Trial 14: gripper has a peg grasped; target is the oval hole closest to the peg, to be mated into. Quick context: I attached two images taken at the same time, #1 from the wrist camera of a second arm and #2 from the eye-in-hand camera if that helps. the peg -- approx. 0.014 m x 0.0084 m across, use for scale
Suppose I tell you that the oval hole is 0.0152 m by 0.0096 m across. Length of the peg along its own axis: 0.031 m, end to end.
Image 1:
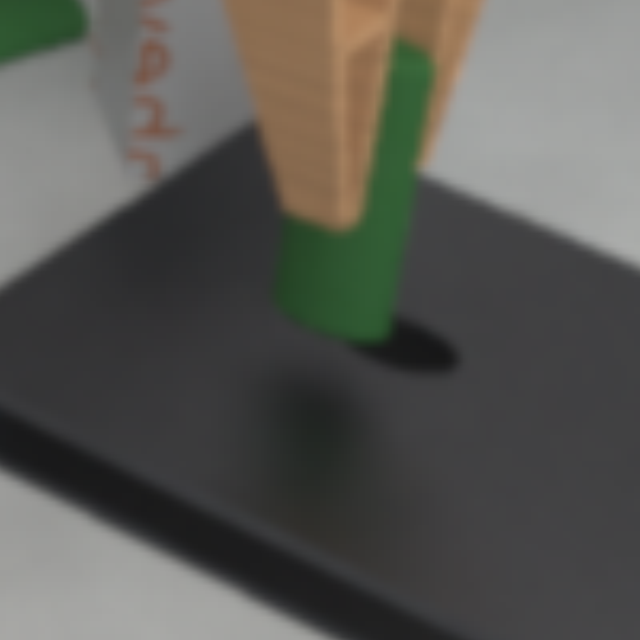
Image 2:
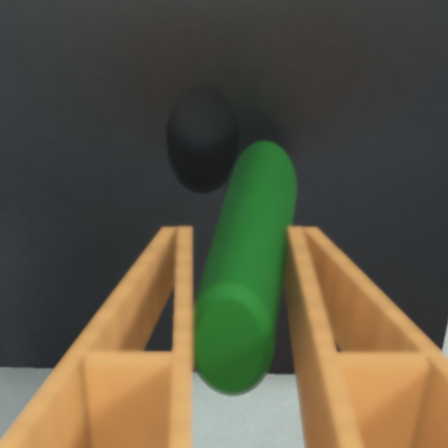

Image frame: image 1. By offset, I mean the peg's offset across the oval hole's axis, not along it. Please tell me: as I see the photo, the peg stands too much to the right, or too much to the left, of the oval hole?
Too much to the left
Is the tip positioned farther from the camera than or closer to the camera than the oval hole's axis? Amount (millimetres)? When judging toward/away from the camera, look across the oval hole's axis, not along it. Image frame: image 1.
5.0 mm closer
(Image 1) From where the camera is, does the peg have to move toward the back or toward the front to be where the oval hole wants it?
back
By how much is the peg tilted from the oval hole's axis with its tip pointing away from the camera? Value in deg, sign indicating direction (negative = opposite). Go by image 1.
-8.7
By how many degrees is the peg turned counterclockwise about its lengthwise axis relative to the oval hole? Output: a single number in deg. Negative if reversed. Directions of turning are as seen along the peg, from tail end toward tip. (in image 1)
0.0
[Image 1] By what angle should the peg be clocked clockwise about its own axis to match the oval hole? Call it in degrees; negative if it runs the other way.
0.0
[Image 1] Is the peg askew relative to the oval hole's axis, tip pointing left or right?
Left
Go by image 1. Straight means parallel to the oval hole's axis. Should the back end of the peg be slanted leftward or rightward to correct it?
It should be slanted leftward.
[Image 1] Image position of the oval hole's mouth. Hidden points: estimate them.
[396, 342]
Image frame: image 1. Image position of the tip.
[328, 322]
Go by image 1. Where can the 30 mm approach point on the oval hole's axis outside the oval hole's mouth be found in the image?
[434, 99]
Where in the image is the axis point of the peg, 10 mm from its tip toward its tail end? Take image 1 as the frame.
[343, 236]
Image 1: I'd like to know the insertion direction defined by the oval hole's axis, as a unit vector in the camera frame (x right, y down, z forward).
[-0.06, 0.77, 0.64]
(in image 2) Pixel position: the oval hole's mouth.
[202, 141]
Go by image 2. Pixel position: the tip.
[263, 187]
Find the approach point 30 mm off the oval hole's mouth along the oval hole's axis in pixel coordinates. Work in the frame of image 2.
[196, 265]
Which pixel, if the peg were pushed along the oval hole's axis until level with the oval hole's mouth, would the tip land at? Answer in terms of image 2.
[262, 171]
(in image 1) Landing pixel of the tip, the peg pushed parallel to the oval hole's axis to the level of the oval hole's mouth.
[323, 358]
